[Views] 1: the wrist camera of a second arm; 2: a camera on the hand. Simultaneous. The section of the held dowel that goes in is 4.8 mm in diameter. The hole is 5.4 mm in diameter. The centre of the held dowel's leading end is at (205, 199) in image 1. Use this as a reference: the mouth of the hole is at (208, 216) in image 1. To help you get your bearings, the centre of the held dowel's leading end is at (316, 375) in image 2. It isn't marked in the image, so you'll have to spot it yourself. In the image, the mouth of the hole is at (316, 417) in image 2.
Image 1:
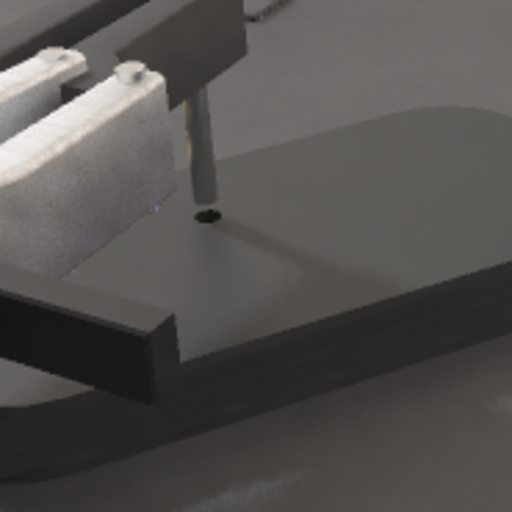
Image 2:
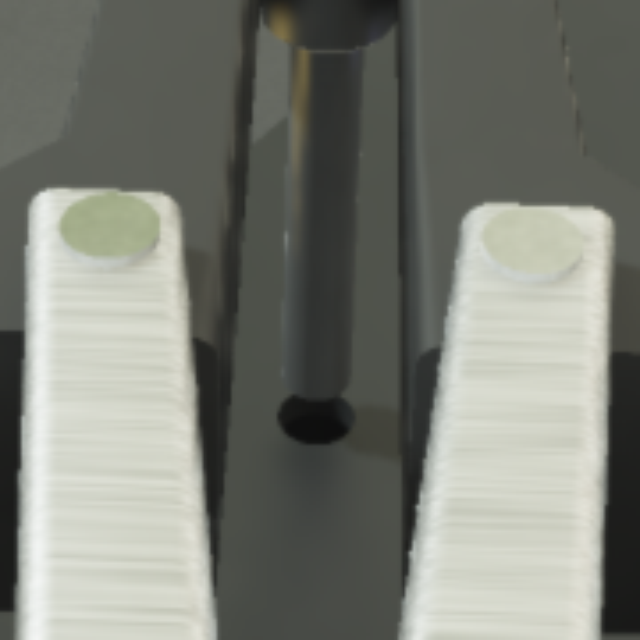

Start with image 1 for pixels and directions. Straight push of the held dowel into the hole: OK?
Yes. It's lined up and straight, so push it straight in.
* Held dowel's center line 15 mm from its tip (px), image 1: (198, 128)
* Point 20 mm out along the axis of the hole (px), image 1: (198, 122)
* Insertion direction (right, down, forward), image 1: [0.09, 0.91, 0.40]
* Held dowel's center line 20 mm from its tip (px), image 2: (324, 138)
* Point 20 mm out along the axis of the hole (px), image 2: (324, 184)
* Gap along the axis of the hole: 4 mm
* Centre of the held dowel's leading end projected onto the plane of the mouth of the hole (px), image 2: (314, 417)
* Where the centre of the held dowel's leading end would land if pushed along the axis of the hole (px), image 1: (207, 216)
